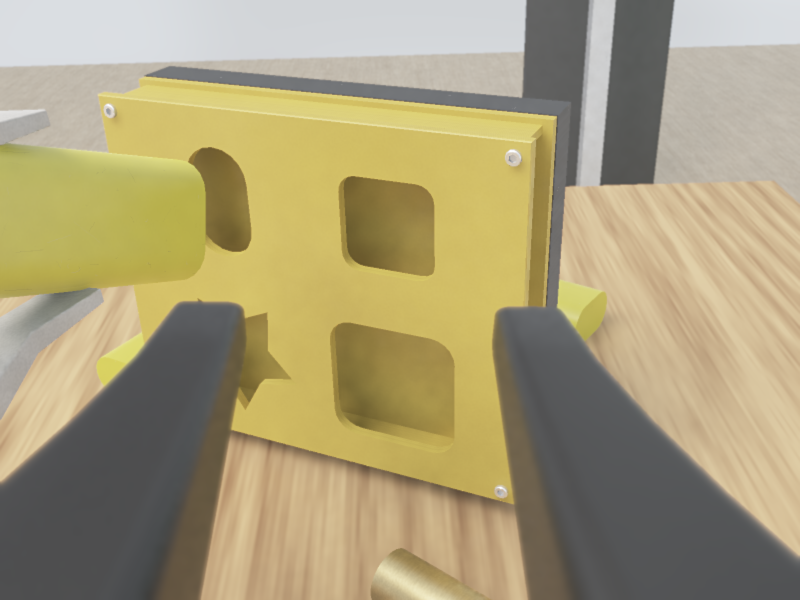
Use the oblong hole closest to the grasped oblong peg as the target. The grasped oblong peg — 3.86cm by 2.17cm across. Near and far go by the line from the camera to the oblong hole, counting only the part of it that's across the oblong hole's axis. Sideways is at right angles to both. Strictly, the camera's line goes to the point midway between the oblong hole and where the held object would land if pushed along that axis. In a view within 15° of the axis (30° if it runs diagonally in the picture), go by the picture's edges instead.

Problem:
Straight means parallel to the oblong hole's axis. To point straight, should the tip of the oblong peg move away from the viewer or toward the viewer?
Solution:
toward

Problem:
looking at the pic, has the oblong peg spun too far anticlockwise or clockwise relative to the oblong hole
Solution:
anticlockwise

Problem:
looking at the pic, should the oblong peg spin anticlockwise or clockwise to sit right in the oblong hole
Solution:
clockwise

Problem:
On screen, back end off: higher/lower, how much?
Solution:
Higher, 18°

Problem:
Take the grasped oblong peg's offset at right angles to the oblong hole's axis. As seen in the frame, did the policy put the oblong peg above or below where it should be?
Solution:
Above

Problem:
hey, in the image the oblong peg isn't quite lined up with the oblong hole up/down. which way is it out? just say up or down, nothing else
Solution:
up

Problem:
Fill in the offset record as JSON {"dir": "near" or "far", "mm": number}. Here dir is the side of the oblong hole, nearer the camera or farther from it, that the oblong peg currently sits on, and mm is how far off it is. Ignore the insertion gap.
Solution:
{"dir": "near", "mm": 18}
